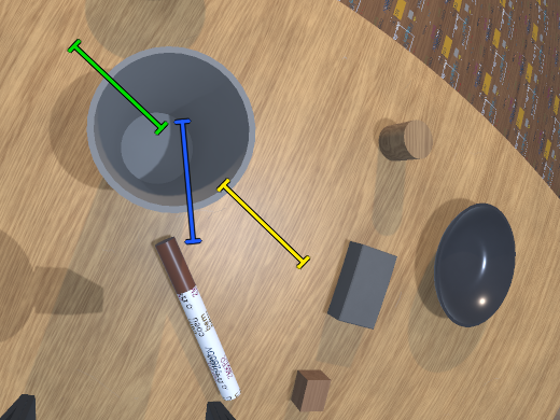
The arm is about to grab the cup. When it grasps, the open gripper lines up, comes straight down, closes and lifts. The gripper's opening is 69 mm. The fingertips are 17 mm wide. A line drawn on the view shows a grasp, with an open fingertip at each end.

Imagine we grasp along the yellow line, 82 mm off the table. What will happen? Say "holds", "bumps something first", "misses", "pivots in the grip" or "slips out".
bumps something first
